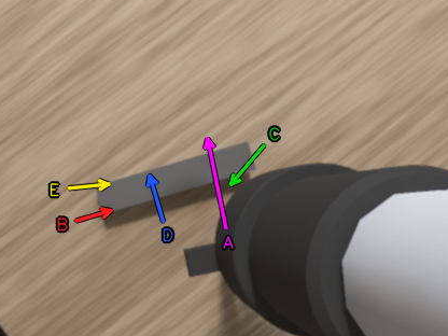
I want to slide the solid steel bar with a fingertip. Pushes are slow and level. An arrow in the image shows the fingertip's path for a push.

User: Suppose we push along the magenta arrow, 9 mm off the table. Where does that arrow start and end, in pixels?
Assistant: From (226, 228) to (207, 138)

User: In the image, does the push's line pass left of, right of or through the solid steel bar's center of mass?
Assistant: Right of it

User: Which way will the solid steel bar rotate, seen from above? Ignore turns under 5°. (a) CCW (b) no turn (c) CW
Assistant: a
